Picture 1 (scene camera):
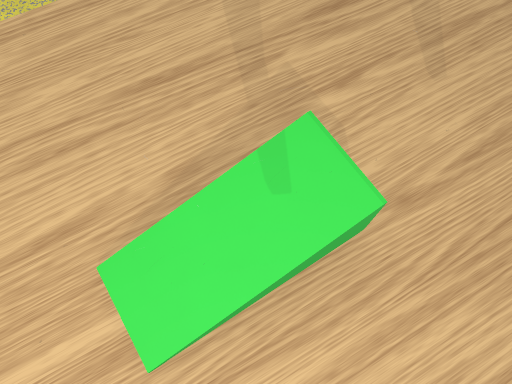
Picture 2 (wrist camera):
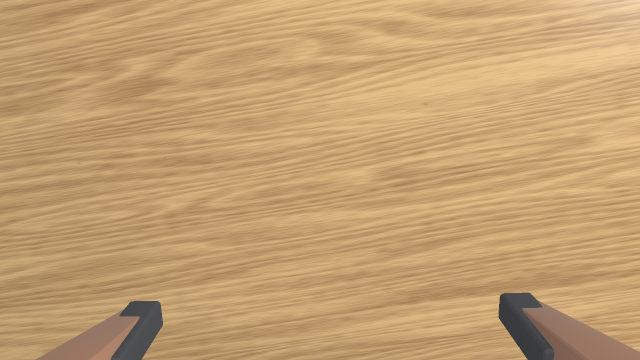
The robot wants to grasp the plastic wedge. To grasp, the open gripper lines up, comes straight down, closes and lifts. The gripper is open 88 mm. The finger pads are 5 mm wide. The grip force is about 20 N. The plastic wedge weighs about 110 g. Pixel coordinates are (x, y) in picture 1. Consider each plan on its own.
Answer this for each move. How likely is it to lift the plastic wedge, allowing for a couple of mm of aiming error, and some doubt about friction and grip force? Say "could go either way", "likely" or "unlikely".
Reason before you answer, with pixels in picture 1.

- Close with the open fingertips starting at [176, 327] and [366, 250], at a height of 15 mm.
Way in: clear.
The fingers overlap it by 8 mm from their tips.
They meet a corner or a slope.
That's too steep for friction to hold.
Answer: unlikely

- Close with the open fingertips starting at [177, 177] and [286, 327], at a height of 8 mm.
Way in: clear.
The fingers overlap it by 12 mm from their tips.
Width at the pads: 52 mm
Once gripped, the pads press on it head-on.
Weight: about 110 g
Center of mass: [263, 222], 20 mm horizontally from the middle of where it's gripped
The pads can hold that.
Answer: likely
